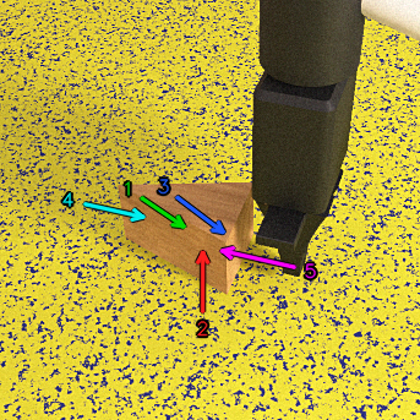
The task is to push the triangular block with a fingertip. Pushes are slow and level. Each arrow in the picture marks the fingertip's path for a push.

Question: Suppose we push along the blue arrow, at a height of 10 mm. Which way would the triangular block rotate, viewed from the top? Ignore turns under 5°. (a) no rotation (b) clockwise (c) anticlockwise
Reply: b
